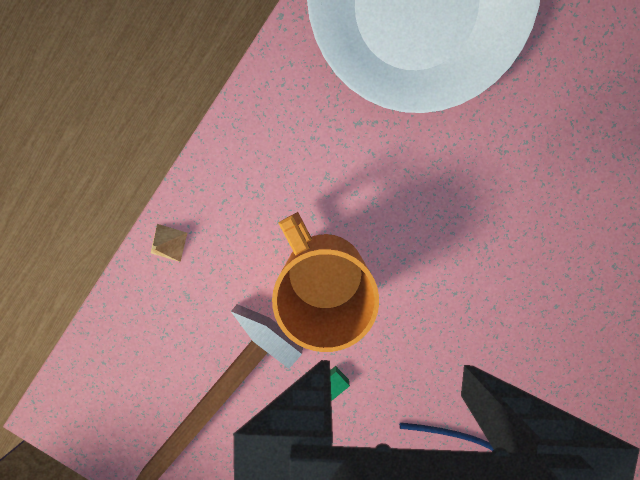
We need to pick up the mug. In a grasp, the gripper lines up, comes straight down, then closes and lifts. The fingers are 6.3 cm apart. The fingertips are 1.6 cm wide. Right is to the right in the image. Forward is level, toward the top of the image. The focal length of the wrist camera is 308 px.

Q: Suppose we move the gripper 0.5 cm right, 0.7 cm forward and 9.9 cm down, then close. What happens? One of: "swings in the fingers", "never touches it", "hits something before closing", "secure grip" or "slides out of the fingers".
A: secure grip

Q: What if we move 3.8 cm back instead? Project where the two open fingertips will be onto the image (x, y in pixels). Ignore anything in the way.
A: [329, 447] and [457, 452]

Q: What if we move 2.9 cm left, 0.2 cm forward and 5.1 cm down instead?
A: [283, 326] and [382, 329]

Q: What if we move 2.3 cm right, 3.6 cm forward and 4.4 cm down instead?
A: [366, 277] and [472, 280]

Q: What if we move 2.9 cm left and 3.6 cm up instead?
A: [249, 433] and [424, 439]

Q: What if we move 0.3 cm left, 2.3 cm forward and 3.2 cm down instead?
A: [323, 305] and [434, 309]

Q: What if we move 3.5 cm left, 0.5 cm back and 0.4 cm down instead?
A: [258, 381] and [386, 385]

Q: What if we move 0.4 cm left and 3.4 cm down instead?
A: [321, 341] and [429, 345]
